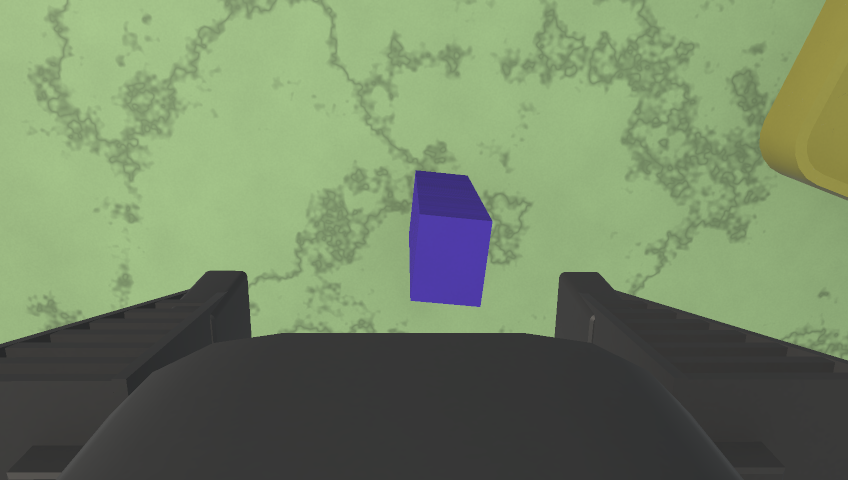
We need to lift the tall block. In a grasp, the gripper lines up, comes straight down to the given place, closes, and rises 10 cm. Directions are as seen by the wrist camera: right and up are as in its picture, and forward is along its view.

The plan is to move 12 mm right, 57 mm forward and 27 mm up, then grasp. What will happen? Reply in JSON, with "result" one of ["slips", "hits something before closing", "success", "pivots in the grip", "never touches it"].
{"result": "success"}
